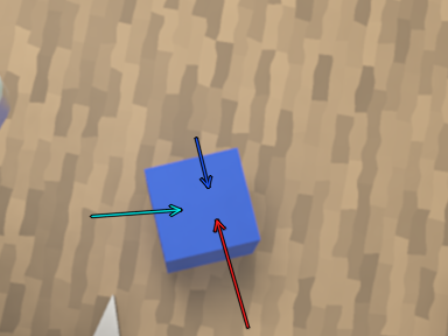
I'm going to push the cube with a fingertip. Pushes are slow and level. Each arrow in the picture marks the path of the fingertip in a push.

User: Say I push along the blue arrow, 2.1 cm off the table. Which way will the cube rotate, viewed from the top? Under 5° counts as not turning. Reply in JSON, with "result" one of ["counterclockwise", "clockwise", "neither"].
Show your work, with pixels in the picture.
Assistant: The push goes from [196, 138] to [208, 186].
In the picture, it goes mostly down.
The center of mass is at [200, 213].
The push's line passes right of the center of mass.
Pushing down, right of the center of mass, turns it clockwise.
Answer: {"result": "clockwise"}
